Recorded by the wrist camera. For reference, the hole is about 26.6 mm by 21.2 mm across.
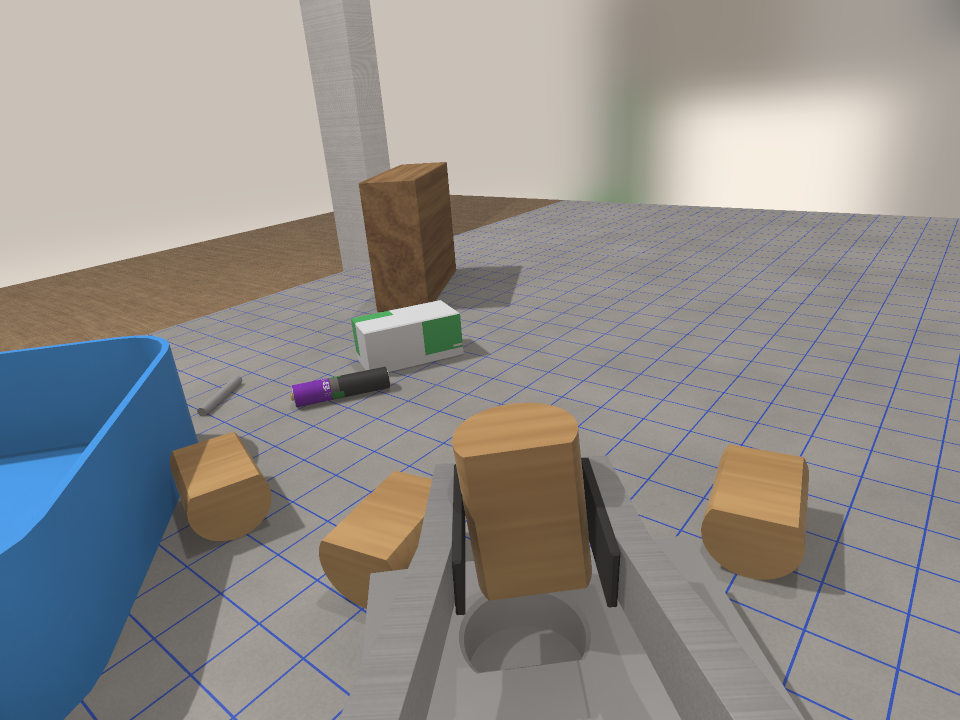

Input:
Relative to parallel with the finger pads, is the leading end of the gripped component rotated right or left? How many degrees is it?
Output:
right, 6°

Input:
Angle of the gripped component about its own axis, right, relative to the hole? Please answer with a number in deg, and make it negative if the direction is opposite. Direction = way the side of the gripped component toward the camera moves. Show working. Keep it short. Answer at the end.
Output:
Across its leading end, its midline runs from (478, 578) to (590, 563)
Matched to the hole, that would run from (478, 580) to (590, 560)
So it's rolled about 4° left
Answer: -4

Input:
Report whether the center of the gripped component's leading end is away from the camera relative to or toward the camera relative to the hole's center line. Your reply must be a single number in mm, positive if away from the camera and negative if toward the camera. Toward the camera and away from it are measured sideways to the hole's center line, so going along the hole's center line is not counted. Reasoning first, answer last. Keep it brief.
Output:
Leading end at (534, 570), hole at (524, 632)
Gap along the axis ≈ 10.7 mm
Pushed straight in, it lands at (535, 607)
Its miss has a component of 24.4 px away from the camera
Scale that way ≈ 3.53 px/mm
Offset = 24.4 / 3.53 = 6.9 mm
Answer: +6.9

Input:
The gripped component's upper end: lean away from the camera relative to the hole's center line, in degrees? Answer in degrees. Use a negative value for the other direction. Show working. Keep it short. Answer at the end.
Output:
If it were straight, the gripped component would be seen about 48° from end-on
It's seen about 49° from end-on
Its upper end leans 49 - 48 = 1° away from the camera, so its leading end points toward the camera
Answer: +1

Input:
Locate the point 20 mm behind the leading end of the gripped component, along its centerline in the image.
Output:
(523, 495)

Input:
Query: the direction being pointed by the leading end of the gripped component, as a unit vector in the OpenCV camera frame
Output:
[0.15, 0.92, 0.37]

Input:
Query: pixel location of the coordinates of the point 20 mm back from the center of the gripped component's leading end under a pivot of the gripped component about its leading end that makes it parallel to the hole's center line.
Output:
(530, 495)
